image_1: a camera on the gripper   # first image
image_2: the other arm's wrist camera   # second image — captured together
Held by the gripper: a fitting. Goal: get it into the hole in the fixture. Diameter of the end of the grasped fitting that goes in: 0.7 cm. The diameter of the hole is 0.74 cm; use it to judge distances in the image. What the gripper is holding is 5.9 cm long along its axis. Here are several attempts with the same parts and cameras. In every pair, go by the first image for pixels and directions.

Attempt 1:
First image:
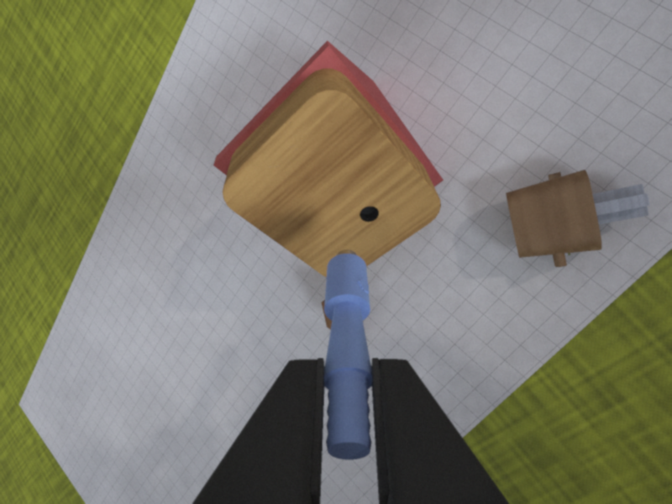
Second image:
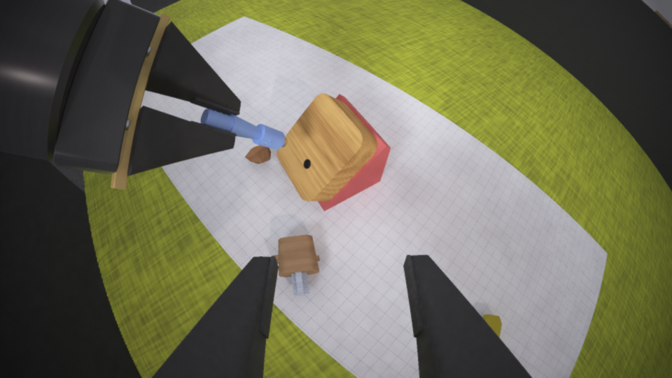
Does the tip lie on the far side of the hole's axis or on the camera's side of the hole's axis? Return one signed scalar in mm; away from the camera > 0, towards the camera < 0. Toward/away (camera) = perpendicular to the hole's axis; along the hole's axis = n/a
-5.6
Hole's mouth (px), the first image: (369, 214)
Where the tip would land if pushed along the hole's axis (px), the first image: (339, 207)
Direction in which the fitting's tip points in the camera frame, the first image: [0.01, -0.66, 0.75]
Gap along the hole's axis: 28.0 mm

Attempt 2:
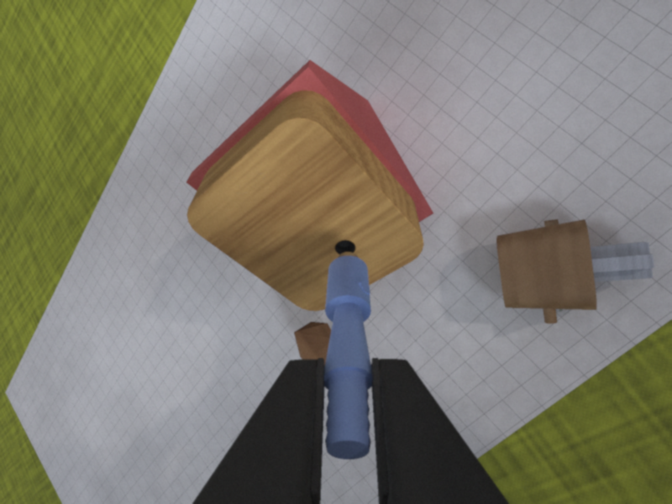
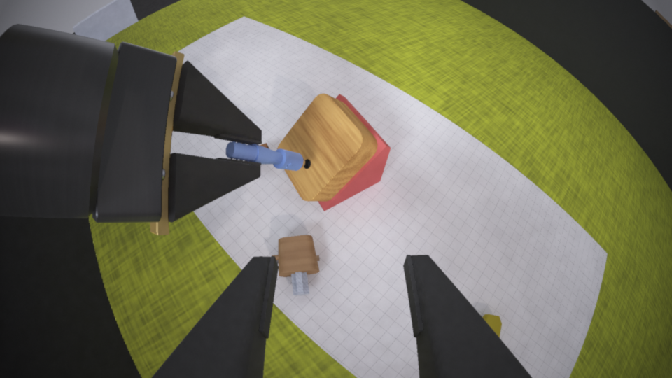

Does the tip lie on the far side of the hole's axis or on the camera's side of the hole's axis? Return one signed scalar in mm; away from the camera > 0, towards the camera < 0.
-5.2
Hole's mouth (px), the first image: (345, 248)
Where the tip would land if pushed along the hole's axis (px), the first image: (347, 236)
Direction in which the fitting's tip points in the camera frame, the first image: [0.02, -0.64, 0.77]
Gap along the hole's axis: 11.8 mm

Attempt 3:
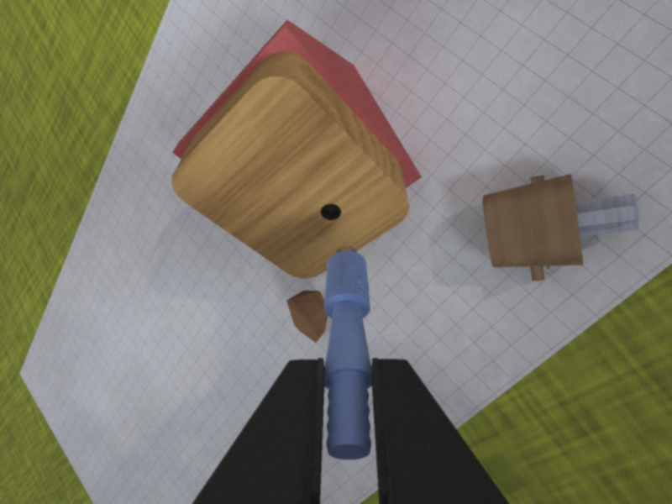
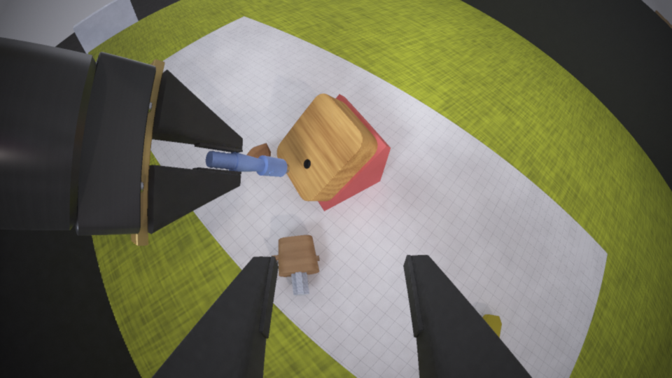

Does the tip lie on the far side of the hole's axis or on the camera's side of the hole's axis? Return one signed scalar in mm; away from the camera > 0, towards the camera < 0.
+0.7
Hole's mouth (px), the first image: (330, 212)
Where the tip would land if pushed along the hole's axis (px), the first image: (346, 213)
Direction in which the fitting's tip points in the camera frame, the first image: [0.01, -0.69, 0.73]
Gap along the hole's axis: 20.3 mm

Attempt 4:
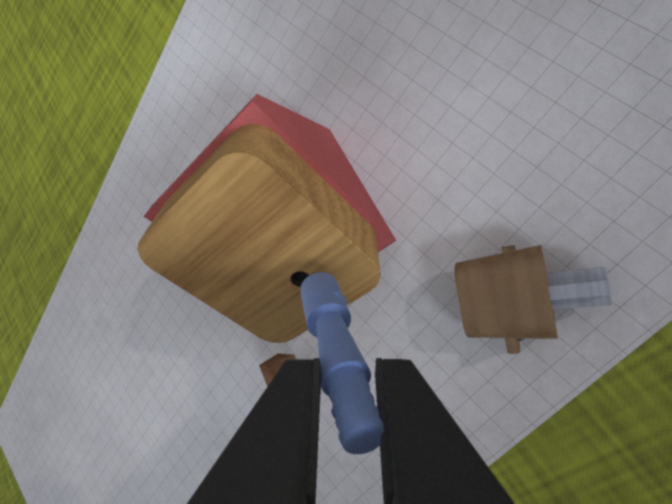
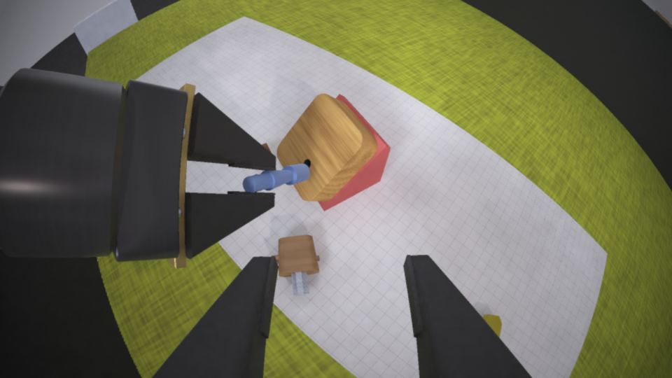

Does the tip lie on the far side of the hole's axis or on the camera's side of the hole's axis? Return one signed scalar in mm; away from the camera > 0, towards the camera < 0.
-4.8
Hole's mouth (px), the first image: (300, 279)
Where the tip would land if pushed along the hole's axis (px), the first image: (317, 270)
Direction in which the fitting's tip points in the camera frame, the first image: [-0.20, -0.48, 0.86]
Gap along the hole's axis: 4.8 mm
